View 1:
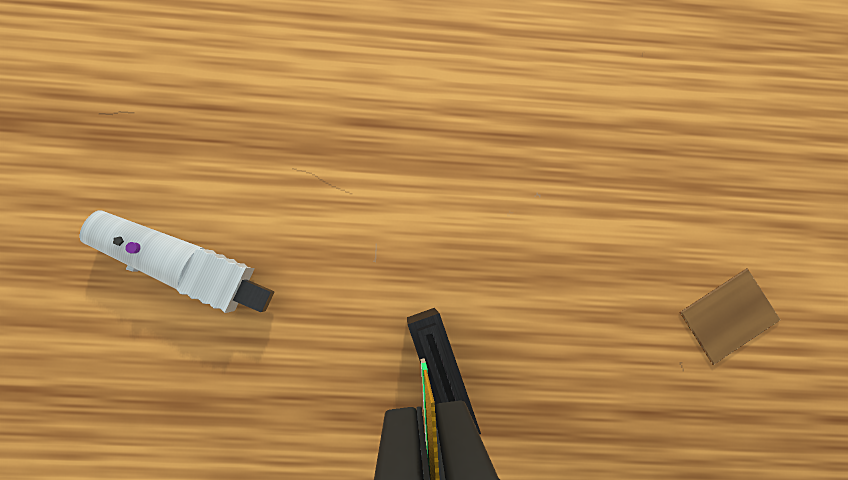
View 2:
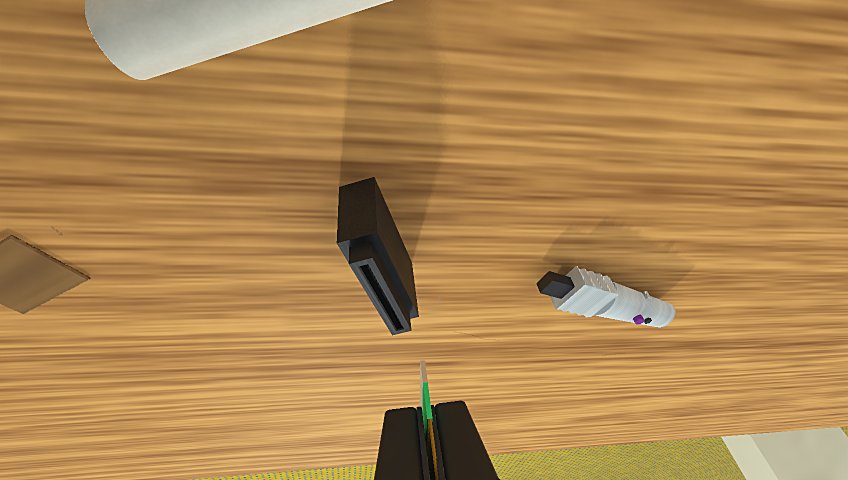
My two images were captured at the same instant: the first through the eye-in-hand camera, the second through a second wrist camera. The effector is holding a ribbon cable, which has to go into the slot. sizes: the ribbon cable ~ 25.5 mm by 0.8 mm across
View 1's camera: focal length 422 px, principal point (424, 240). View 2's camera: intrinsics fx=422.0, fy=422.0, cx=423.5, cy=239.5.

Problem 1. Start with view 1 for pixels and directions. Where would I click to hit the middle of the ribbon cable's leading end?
(426, 423)
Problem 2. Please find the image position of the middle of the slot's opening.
(445, 383)
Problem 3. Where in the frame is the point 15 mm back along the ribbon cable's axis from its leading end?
(431, 455)
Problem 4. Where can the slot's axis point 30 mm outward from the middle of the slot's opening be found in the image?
(462, 424)
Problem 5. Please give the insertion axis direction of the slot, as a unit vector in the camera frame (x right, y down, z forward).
[-0.05, 0.08, 1.00]
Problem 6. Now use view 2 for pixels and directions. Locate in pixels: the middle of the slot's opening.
(383, 300)
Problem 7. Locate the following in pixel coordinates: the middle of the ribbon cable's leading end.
(421, 393)
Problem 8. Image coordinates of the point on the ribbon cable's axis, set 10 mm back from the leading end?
(428, 447)
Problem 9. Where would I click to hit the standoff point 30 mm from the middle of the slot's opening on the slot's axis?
(391, 432)
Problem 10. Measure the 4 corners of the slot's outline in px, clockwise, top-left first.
(359, 267), (367, 265), (403, 328), (396, 330)
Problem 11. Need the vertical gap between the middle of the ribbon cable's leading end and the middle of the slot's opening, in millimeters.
23.9
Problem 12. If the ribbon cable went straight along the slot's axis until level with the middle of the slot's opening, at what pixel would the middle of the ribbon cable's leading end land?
(410, 295)
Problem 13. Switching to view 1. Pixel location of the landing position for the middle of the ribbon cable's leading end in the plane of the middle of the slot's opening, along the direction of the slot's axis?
(421, 390)
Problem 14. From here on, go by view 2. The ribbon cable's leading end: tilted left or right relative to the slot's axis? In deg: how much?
0°
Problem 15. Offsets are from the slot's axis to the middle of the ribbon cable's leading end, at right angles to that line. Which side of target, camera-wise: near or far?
Near.
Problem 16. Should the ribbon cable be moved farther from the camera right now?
Yes
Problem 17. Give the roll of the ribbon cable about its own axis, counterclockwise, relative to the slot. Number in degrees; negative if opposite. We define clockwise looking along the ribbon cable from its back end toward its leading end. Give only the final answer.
-15
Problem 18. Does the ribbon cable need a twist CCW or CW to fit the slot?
It needs a 15° twist CCW.
